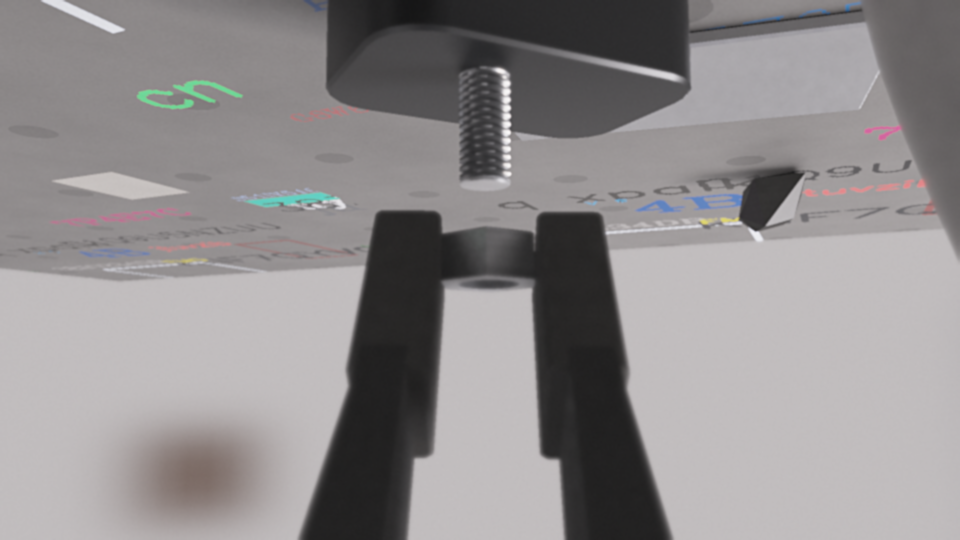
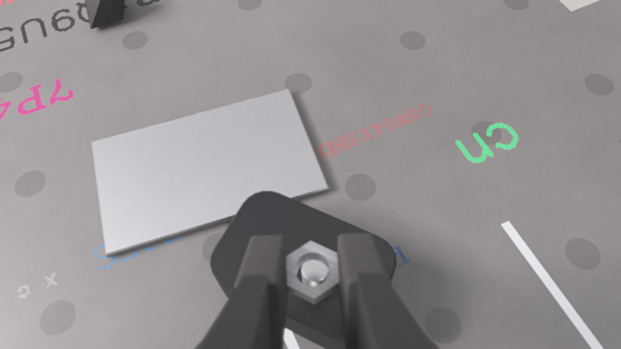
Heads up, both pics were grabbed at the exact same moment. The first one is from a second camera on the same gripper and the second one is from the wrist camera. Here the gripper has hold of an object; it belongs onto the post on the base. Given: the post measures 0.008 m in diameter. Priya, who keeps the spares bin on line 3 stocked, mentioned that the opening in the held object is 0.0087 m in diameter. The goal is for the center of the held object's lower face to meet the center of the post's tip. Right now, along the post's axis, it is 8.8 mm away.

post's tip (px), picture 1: [484, 185]
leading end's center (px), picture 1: [488, 237]
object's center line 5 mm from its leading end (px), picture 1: [488, 272]
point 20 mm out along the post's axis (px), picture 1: [485, 317]
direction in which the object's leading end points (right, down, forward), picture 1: [-0.01, -0.98, 0.17]
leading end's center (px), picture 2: [313, 276]
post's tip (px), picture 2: [315, 268]
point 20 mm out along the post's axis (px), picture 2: [313, 240]
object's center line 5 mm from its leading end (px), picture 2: [312, 270]
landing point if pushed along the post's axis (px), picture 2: [313, 286]
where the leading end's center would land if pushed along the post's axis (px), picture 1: [488, 177]

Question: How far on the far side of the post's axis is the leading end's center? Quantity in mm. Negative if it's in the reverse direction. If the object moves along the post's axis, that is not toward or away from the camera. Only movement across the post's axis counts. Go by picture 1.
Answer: -5.4

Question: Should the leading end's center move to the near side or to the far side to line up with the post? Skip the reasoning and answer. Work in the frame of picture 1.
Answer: far side

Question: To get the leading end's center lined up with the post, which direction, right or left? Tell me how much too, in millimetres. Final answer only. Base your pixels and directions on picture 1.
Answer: 0.5 mm left

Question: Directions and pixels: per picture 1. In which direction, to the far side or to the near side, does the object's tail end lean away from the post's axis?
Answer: near side

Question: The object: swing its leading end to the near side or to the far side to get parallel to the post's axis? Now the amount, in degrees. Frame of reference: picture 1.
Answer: 4° to the near side

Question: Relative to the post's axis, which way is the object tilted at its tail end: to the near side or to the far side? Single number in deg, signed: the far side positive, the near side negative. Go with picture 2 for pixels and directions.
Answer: -4

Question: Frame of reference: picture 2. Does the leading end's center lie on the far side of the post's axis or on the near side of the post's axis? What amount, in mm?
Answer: 5.4 mm to the near side
